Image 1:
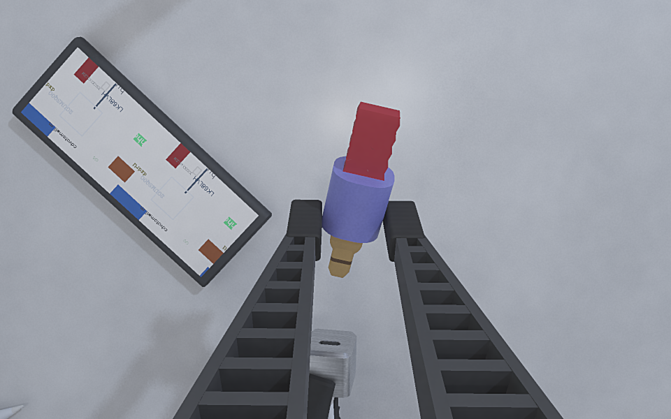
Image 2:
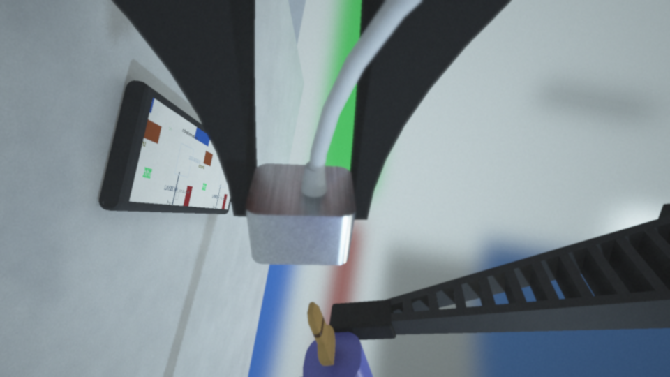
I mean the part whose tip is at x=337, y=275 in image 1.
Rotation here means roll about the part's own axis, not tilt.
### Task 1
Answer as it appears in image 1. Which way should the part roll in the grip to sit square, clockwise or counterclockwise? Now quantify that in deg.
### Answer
counterclockwise, 6°

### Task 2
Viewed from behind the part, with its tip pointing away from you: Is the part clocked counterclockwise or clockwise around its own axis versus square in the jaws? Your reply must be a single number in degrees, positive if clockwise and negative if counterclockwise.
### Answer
+6

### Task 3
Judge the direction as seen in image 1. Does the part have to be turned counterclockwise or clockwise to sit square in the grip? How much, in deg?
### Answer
counterclockwise, 6°
